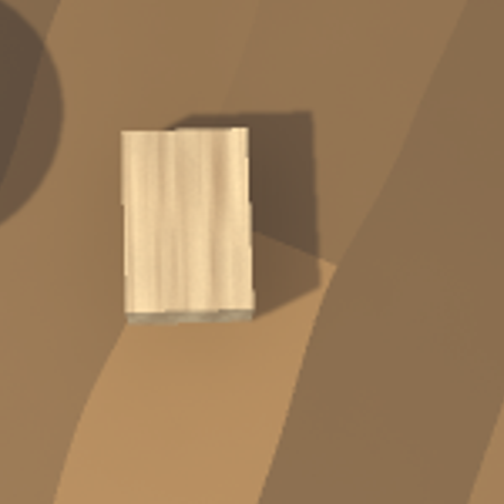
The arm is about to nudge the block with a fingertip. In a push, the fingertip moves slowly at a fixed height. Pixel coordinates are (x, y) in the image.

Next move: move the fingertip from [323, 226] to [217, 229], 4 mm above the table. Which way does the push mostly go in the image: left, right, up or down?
left

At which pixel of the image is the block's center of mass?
[187, 226]

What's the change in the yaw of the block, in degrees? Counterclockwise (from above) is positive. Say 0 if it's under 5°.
0
